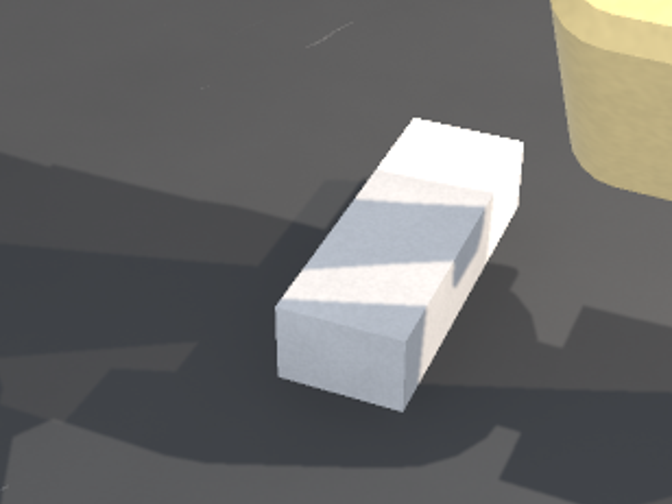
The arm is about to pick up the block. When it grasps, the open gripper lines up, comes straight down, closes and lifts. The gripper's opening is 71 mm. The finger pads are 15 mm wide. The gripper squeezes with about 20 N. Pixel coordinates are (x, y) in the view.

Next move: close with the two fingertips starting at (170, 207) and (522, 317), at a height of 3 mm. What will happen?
It's held firmly, and lifts cleanly.
